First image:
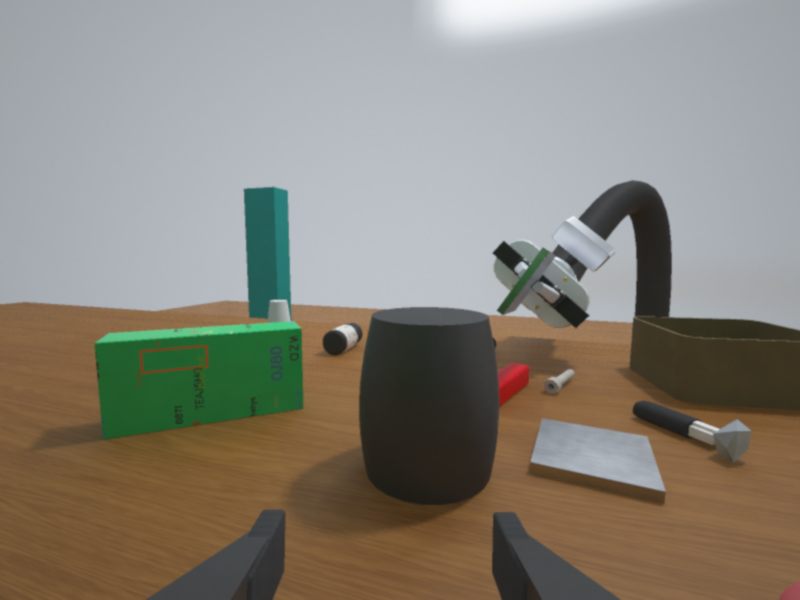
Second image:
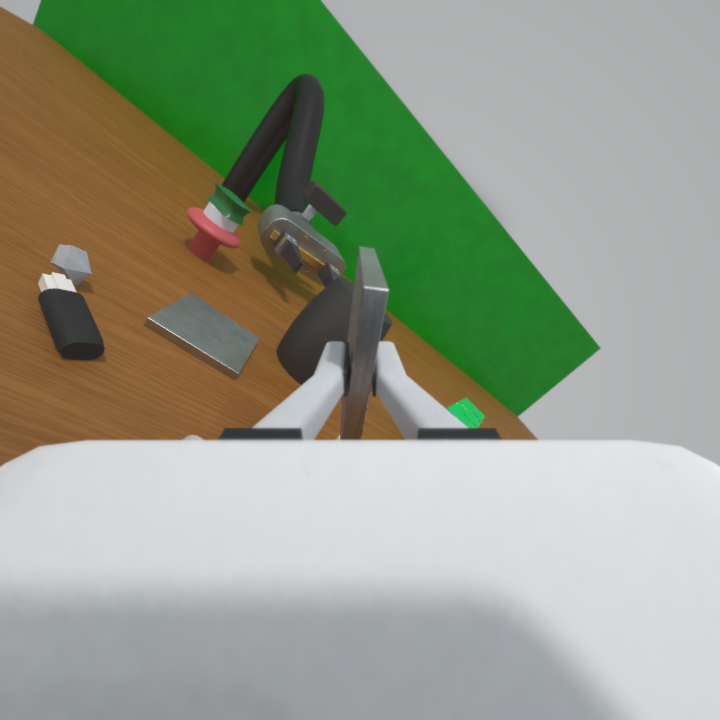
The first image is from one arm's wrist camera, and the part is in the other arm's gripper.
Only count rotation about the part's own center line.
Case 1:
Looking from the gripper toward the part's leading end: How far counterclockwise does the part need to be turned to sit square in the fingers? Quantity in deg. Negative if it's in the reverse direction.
8
